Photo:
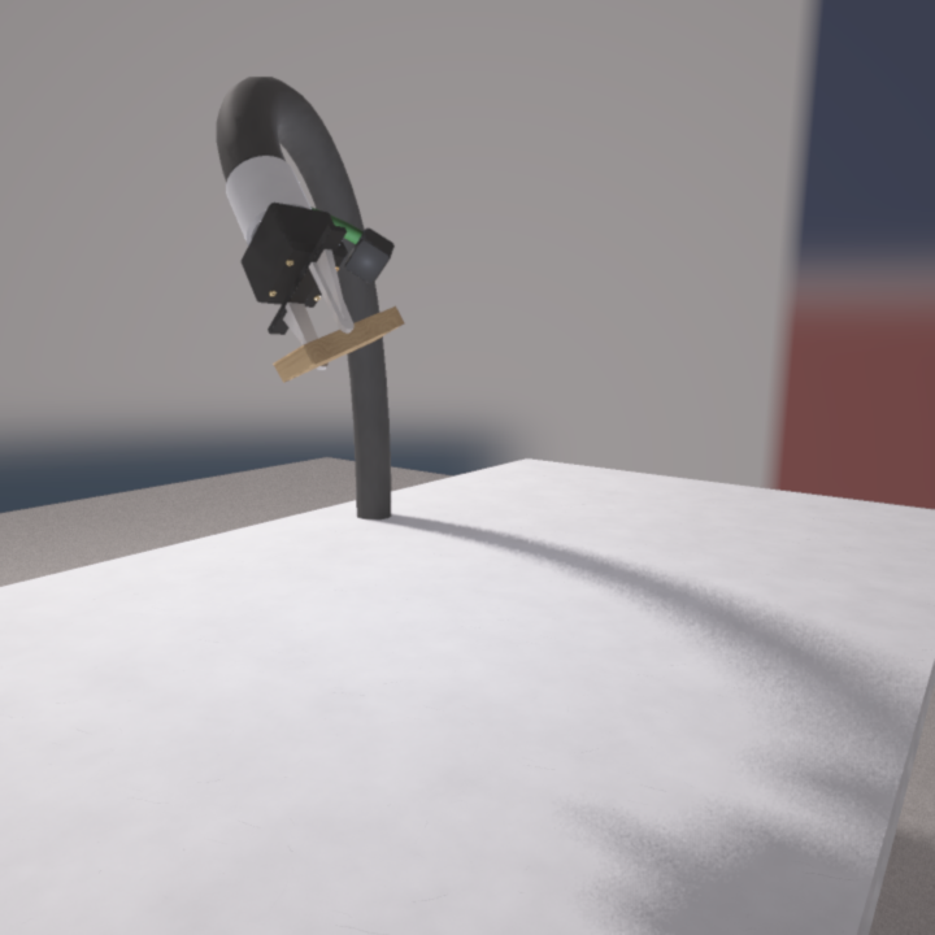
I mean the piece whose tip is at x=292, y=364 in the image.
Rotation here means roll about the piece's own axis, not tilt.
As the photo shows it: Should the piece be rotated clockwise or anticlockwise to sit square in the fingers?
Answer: Anticlockwise
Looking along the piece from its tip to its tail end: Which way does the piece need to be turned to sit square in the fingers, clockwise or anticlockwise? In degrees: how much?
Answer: Anticlockwise, 19°
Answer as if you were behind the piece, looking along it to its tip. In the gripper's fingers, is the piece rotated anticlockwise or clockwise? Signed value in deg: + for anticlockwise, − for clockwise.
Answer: 19
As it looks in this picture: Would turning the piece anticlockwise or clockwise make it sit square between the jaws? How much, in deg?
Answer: Anticlockwise, 19°
